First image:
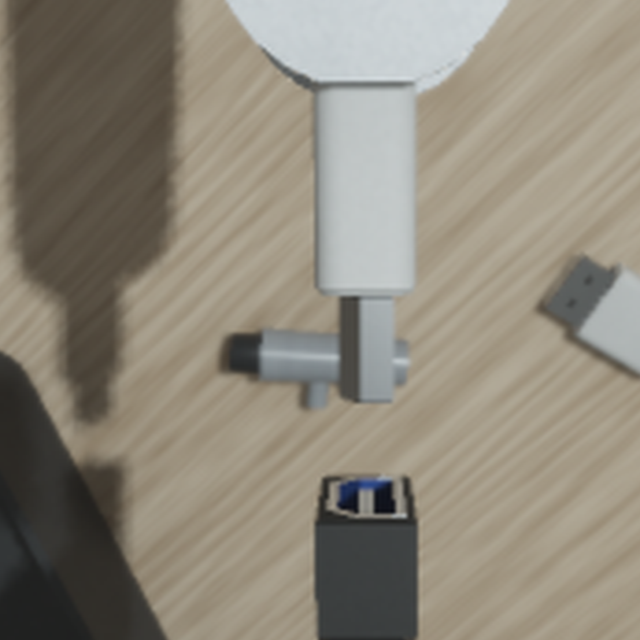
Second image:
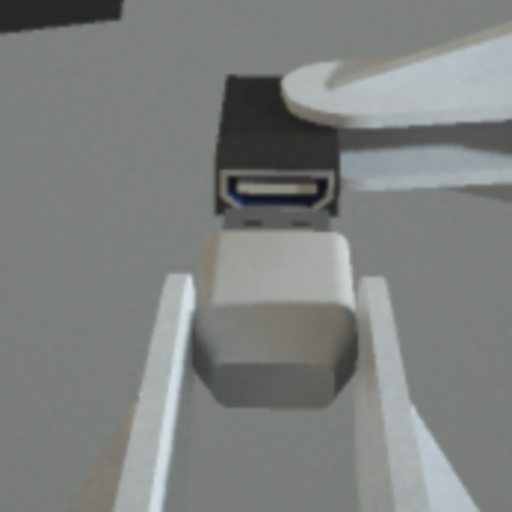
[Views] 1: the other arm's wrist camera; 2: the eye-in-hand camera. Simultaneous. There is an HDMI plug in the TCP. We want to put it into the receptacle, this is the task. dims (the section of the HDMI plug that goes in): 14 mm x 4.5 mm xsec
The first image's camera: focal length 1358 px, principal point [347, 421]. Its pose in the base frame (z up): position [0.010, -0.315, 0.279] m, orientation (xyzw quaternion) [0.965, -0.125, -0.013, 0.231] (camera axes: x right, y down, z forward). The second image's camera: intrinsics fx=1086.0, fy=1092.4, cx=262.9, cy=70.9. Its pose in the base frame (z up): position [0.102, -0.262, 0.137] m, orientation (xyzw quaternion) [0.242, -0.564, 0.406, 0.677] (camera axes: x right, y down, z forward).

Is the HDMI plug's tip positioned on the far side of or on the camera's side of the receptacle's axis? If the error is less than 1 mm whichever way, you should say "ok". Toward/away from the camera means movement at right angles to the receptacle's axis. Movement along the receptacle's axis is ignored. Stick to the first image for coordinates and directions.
ok
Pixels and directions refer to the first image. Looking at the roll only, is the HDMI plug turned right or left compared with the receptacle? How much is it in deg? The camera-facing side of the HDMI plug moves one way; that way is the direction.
0 degrees
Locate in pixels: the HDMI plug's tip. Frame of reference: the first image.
[365, 391]
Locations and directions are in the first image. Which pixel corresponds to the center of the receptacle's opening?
[366, 495]
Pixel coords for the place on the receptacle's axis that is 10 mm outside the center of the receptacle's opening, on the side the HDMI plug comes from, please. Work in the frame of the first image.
[365, 383]
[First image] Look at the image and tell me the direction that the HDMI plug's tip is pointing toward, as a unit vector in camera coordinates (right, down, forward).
[0.01, 0.99, 0.17]
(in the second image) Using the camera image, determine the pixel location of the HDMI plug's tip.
[276, 223]
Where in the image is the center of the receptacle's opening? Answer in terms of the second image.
[277, 191]
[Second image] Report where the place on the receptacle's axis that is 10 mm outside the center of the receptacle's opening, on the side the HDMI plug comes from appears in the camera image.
[276, 225]
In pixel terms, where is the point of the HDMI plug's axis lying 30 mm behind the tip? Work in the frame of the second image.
[274, 356]
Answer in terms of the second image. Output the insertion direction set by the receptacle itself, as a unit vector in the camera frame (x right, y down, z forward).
[0.02, -0.35, 0.94]
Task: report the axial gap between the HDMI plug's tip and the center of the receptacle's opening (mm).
9.3 mm
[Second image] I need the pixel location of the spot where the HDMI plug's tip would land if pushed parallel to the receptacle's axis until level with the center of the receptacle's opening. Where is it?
[277, 191]
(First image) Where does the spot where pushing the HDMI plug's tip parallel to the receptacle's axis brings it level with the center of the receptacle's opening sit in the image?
[366, 495]
